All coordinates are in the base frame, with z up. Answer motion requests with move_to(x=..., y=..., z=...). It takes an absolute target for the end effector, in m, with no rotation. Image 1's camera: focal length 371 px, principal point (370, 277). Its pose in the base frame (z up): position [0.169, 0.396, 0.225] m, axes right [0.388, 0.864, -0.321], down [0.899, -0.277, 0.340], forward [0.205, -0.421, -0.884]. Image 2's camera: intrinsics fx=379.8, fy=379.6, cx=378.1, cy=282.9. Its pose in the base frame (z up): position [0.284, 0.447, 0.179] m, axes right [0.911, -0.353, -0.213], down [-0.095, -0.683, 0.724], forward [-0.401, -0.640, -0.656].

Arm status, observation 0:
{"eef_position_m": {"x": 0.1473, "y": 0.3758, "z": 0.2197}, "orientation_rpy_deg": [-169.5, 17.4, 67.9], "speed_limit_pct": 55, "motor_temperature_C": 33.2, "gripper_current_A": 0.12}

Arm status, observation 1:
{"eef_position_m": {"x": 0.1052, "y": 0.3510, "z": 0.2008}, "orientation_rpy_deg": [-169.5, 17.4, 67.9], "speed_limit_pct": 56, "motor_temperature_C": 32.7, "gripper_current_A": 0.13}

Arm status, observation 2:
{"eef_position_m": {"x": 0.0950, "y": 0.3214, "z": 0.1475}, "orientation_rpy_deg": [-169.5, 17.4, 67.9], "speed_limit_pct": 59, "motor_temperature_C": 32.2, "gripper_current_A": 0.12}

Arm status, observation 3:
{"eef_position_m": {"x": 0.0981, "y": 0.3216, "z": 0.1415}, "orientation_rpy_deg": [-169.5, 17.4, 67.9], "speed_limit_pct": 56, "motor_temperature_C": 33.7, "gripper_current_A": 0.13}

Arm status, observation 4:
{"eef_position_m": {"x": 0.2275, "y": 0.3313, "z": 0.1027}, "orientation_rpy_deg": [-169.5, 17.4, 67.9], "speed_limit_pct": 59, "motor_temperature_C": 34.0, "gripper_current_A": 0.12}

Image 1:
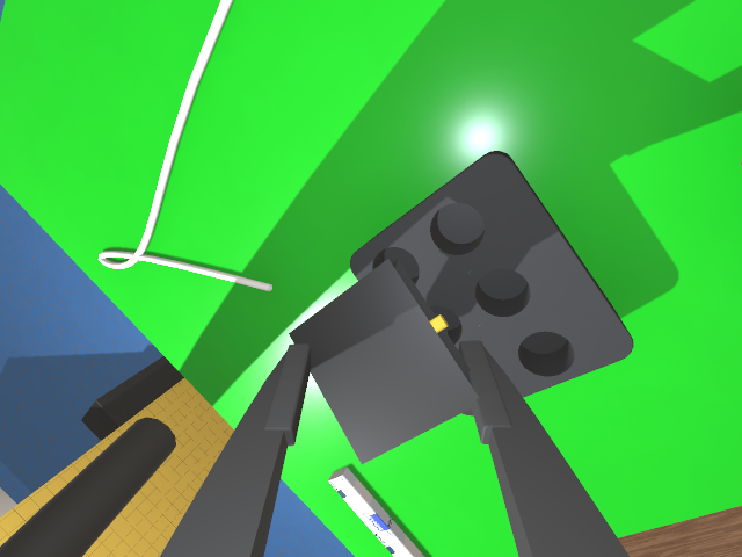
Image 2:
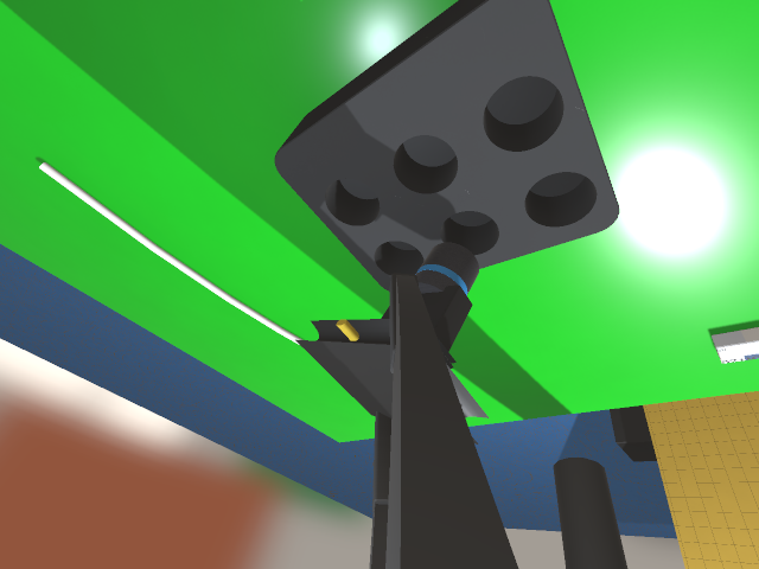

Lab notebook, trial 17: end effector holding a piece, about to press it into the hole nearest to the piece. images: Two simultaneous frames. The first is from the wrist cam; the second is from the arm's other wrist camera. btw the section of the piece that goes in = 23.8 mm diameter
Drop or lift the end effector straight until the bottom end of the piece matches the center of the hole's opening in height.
move_to(x=0.2275, y=0.3313, z=0.0873)
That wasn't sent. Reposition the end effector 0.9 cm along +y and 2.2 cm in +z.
move_to(x=0.2275, y=0.3403, z=0.1247)
